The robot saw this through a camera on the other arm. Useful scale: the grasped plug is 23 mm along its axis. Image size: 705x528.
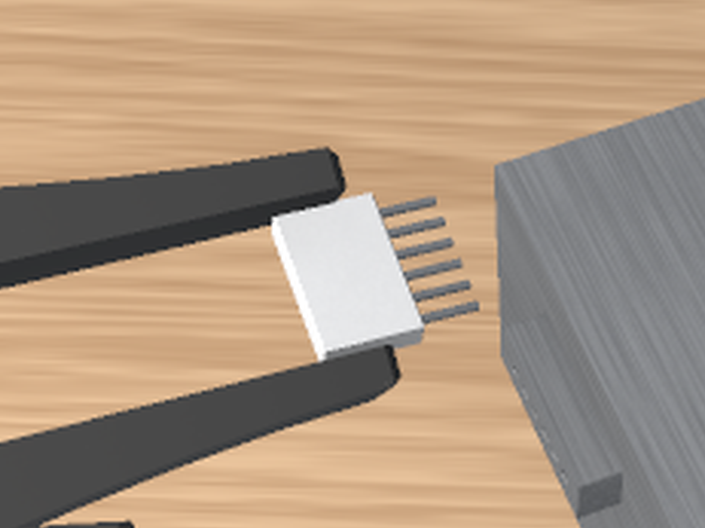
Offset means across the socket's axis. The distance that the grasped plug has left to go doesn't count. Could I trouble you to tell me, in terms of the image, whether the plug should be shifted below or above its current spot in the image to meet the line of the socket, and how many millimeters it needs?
Below, 25.3 mm
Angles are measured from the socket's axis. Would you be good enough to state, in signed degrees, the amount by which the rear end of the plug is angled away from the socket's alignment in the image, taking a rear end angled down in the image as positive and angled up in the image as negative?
-4°
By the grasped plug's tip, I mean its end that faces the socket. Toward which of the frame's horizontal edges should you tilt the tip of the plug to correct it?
Toward the top edge
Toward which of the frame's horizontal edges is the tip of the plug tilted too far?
Toward the bottom edge
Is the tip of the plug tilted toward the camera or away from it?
away
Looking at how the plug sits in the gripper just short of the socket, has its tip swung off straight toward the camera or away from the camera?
Its tip has swung 6° away from the camera.
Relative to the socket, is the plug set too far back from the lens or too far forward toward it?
Too far back from the lens, 15.8 mm.
